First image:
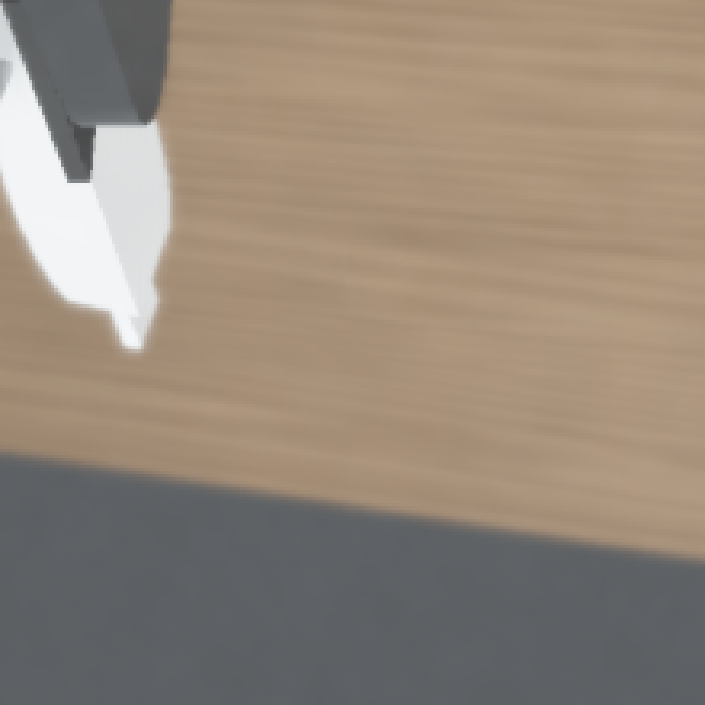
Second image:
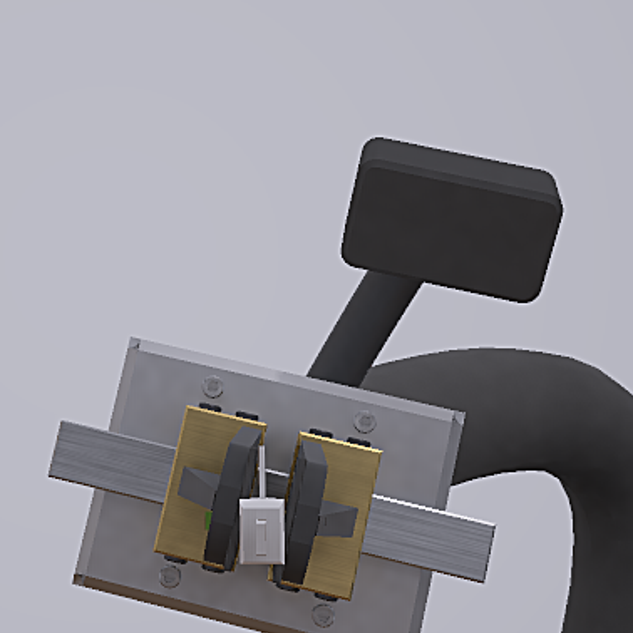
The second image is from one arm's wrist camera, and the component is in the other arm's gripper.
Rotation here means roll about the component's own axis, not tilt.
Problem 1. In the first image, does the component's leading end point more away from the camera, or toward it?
away
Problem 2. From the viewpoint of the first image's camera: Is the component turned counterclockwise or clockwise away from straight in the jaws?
clockwise
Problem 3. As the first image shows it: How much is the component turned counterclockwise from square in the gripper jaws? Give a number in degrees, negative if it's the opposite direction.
-14
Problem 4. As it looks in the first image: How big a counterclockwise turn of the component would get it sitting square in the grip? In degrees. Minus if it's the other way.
14
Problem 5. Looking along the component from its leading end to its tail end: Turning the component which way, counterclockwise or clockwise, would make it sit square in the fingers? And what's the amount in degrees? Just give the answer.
clockwise, 14°
